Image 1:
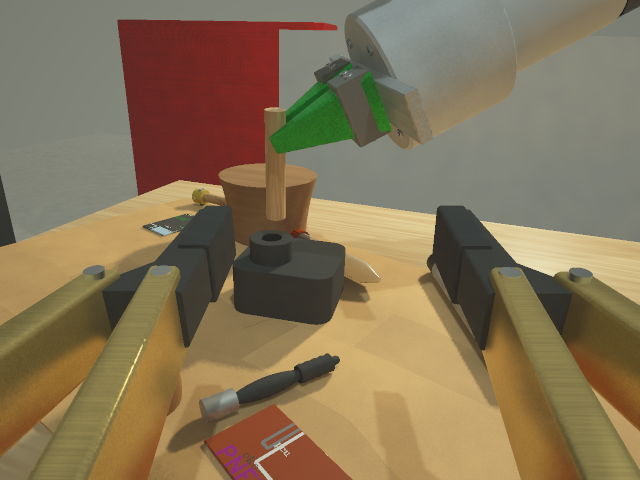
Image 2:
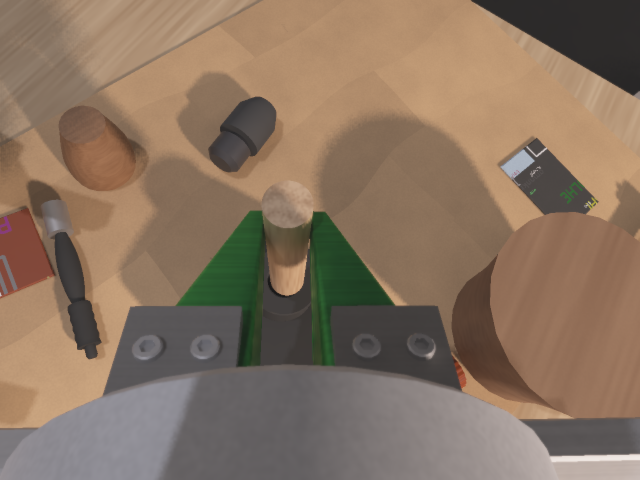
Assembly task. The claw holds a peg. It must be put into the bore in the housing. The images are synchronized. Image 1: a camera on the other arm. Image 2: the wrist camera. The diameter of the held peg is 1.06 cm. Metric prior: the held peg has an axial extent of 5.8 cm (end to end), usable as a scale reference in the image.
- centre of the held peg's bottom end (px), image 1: (275, 216)
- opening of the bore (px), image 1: (271, 237)
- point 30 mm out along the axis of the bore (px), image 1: (270, 185)
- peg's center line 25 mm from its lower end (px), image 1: (275, 173)
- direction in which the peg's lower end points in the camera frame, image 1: [-0.04, 0.89, 0.46]
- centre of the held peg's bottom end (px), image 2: (287, 279)
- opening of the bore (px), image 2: (284, 280)
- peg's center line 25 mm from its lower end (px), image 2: (287, 254)
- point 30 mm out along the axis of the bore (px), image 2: (293, 254)
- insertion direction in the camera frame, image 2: [-0.15, 0.33, 0.93]
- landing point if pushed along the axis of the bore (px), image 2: (283, 287)
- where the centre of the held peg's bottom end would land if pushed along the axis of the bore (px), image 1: (275, 237)
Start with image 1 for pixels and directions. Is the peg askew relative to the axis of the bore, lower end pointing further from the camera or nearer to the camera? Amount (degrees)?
5° further
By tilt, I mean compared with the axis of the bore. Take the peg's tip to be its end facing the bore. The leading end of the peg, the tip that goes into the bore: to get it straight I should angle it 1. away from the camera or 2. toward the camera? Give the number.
2
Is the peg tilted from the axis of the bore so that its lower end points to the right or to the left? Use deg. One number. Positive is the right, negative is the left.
0
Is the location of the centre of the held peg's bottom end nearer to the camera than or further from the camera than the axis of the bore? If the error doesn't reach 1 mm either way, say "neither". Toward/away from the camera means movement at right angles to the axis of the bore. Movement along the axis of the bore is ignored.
neither
